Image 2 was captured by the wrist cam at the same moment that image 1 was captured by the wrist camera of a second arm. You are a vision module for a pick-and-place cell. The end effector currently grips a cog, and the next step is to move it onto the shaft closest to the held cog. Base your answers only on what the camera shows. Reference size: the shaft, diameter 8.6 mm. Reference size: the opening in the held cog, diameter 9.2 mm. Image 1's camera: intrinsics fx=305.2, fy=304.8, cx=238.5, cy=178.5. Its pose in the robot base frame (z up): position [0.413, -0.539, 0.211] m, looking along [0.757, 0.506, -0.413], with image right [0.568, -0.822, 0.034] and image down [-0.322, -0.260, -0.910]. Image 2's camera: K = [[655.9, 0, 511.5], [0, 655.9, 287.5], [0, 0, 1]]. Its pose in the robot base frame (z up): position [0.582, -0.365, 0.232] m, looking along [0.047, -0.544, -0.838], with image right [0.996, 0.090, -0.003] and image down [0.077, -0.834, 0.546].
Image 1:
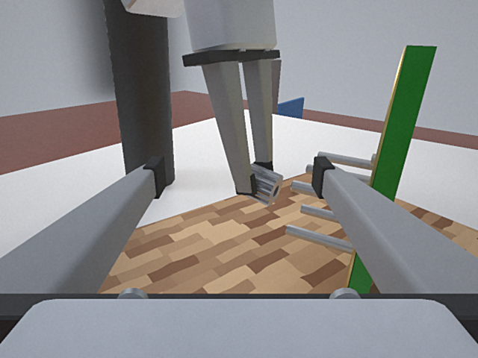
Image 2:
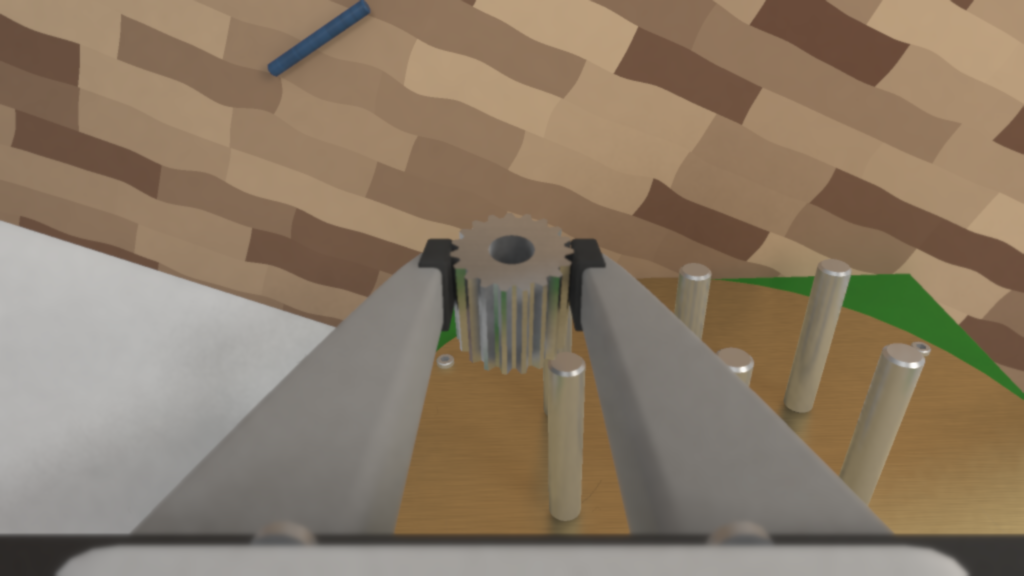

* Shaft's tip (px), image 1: (292, 185)
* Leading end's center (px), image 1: (275, 191)
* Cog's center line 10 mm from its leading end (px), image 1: (263, 185)
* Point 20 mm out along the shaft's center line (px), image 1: (266, 179)
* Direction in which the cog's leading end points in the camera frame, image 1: [0.85, 0.38, -0.36]
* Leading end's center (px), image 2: (511, 332)
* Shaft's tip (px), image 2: (566, 361)
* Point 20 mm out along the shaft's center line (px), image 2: (567, 288)
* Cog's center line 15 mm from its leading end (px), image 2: (511, 282)
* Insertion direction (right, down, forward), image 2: [0.04, 0.84, 0.55]
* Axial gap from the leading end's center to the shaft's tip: 7.8 mm
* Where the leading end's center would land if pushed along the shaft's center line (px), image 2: (513, 359)
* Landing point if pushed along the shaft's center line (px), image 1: (286, 193)
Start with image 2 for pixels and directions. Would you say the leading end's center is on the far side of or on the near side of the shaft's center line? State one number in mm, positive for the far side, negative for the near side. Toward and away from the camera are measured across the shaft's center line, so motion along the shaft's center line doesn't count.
1.1
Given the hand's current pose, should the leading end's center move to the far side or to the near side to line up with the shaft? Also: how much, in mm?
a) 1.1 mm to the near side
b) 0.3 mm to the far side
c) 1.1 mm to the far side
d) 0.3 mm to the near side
a
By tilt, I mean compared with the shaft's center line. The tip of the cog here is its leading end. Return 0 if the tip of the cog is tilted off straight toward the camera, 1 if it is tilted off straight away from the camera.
1
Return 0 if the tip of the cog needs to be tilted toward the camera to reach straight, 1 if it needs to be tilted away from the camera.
0
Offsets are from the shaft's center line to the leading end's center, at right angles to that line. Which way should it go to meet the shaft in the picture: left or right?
Right
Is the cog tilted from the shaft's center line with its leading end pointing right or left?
Left
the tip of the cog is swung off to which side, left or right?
left
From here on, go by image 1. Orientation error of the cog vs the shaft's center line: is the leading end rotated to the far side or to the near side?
Far side
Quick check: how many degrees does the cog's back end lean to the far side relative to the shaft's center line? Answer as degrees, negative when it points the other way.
-2
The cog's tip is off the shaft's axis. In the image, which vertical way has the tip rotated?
Down
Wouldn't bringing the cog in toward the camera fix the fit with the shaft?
No
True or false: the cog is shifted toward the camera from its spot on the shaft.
True
